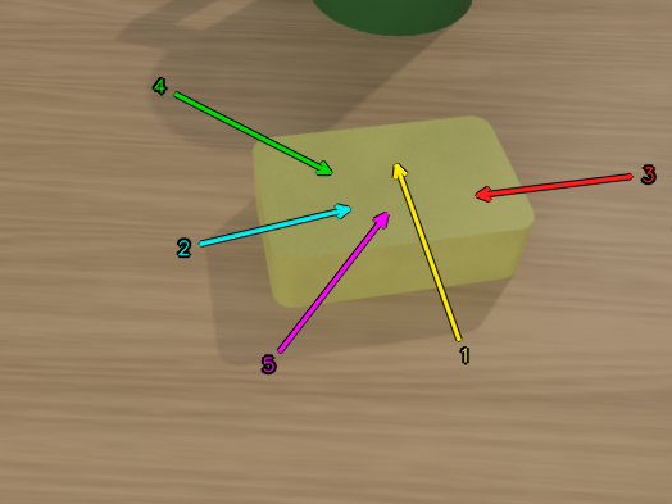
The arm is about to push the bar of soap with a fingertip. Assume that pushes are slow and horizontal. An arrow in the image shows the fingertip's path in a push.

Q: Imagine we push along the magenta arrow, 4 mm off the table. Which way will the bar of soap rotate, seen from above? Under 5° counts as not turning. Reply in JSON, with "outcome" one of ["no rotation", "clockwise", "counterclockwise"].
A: {"outcome": "clockwise"}
